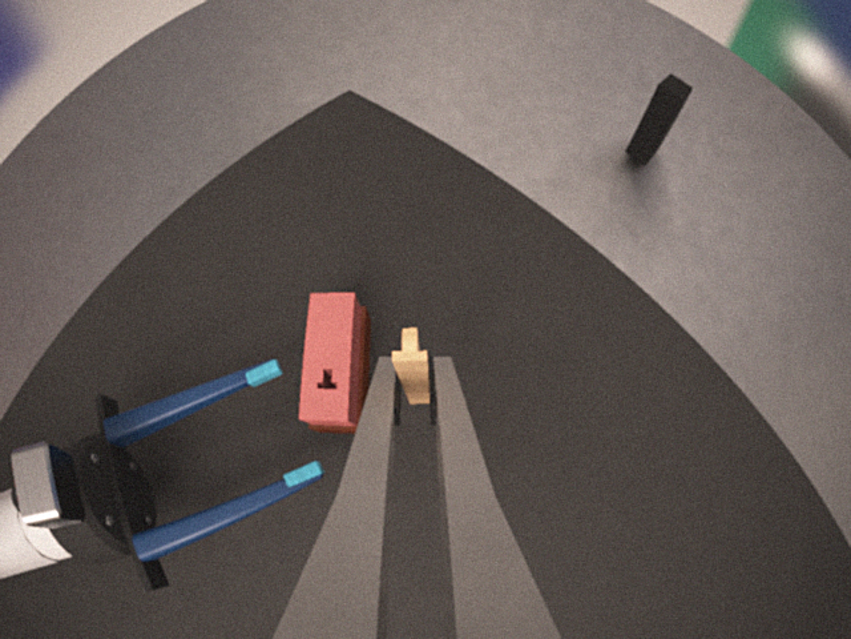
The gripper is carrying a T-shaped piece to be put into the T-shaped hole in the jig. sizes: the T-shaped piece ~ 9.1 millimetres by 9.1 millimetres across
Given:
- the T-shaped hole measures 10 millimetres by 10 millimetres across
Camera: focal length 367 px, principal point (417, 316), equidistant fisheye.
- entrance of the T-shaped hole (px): (327, 378)
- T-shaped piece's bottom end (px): (420, 393)
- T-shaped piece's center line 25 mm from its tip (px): (417, 382)
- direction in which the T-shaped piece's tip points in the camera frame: [0.05, 0.38, 0.92]
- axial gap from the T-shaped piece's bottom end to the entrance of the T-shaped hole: 2.2 mm
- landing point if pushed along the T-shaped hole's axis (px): (420, 394)
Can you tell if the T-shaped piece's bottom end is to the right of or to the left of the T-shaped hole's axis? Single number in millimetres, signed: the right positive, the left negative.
44.2
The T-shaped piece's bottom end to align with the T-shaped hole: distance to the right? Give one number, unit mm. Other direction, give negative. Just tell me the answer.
-44.2
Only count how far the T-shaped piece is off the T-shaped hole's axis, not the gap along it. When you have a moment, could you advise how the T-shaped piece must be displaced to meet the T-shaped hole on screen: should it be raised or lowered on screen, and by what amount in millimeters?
Raised, 7.0 mm
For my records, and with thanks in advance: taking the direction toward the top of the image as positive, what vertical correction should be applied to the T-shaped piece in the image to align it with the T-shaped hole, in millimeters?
+7.0 mm
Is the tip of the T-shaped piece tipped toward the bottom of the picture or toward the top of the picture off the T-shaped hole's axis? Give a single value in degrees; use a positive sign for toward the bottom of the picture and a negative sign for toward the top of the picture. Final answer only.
0
